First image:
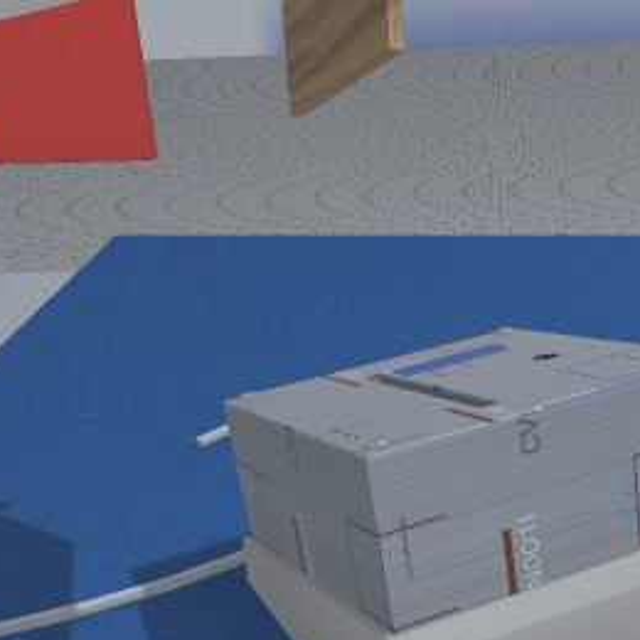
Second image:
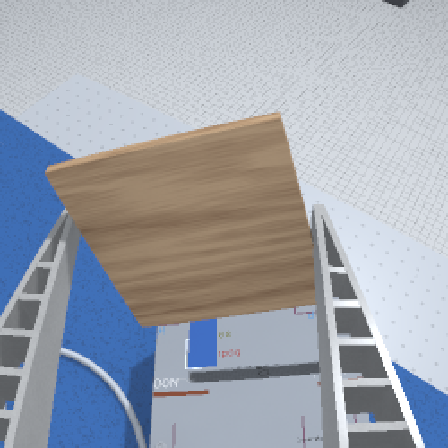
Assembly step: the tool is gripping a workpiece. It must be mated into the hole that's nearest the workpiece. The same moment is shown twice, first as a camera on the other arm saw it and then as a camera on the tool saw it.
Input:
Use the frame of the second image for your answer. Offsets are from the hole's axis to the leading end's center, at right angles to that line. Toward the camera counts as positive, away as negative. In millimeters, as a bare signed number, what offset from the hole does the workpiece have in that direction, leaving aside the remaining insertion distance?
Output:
9

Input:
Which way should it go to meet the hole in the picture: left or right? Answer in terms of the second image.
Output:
Right

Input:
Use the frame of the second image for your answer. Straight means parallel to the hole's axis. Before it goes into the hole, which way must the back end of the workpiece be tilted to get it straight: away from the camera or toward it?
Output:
The back end must be tilted 10° toward the camera.

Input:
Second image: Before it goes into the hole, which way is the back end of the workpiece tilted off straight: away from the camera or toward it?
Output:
The back end is tilted 10° away from the camera.

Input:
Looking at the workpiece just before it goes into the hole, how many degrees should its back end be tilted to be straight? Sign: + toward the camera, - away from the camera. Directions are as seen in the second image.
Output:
+10°

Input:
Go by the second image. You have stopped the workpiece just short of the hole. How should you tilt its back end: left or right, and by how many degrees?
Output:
Right, 4°

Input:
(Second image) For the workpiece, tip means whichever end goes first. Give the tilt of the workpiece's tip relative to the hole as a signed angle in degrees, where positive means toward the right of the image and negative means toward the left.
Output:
+4°

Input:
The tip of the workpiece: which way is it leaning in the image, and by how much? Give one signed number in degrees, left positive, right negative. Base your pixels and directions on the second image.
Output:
-4°
